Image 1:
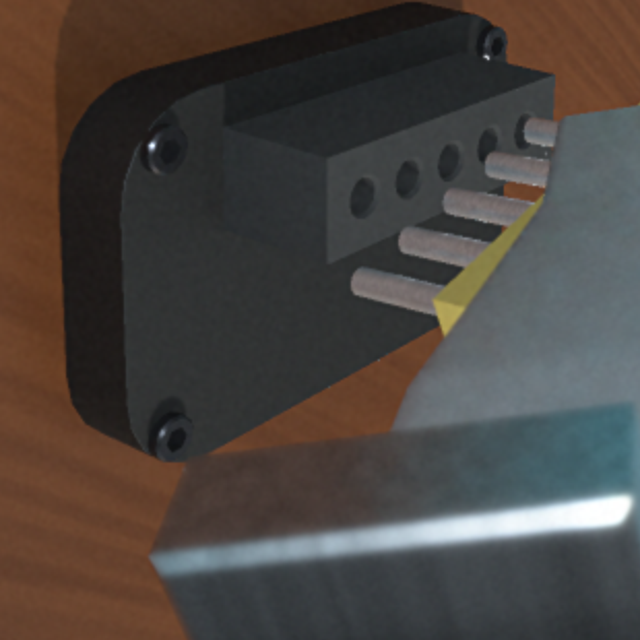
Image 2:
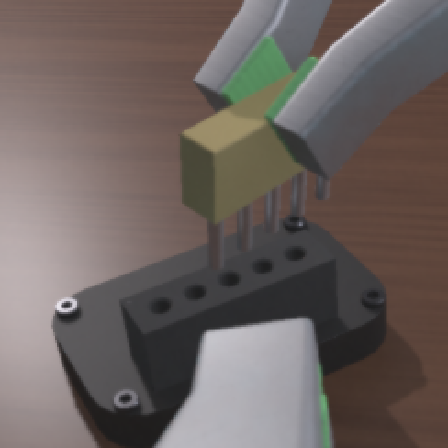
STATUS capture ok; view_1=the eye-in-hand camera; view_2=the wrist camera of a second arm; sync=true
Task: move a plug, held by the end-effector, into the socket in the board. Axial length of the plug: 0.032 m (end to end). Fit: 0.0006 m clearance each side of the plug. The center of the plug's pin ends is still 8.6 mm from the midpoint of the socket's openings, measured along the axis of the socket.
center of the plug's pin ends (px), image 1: (452, 200)
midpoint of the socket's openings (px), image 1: (451, 160)
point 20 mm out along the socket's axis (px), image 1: (585, 198)
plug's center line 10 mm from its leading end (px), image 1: (519, 214)
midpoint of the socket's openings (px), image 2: (229, 278)
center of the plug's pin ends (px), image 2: (271, 229)
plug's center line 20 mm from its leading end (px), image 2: (273, 150)
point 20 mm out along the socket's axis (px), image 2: (220, 200)
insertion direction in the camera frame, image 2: [0.08, 0.79, 0.61]
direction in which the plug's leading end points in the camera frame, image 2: [-0.02, 0.75, 0.66]
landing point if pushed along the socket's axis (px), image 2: (273, 261)
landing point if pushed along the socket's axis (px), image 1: (395, 183)
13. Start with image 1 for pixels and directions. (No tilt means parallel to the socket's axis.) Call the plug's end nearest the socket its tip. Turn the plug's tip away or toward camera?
toward
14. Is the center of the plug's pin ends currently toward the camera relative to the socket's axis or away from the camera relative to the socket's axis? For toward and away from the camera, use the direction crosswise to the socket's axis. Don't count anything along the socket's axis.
toward
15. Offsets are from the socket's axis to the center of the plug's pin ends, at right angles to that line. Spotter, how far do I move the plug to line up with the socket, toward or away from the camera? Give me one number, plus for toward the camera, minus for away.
-10 mm
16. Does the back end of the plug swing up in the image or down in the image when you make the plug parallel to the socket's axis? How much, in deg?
down, 4°
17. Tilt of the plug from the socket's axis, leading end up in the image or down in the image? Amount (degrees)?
down, 4°
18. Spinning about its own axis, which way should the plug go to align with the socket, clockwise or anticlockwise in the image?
It should go clockwise.
